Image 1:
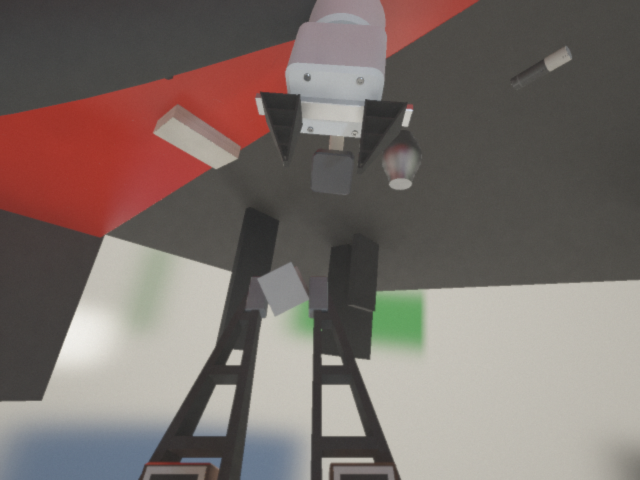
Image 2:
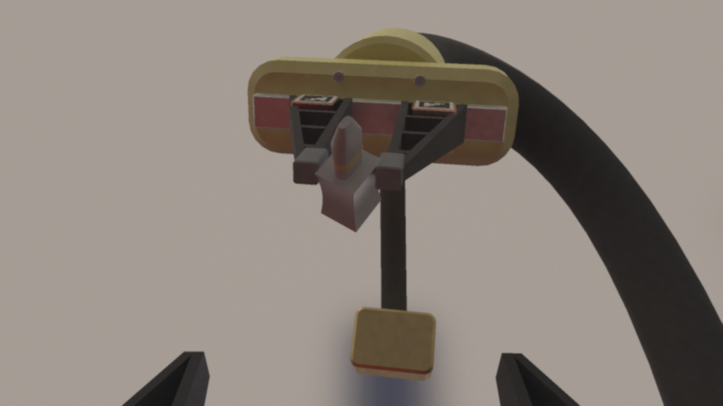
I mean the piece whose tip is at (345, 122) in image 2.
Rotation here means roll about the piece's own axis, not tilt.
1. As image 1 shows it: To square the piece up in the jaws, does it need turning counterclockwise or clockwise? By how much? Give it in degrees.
26.4 deg clockwise

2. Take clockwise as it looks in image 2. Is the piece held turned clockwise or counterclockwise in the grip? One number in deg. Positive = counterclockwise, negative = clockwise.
-26.4

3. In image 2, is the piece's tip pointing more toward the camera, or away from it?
Toward

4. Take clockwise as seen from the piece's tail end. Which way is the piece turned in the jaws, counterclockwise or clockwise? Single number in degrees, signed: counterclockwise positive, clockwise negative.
26.4

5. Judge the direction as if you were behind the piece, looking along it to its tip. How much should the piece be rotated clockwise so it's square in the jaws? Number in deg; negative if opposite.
26.4
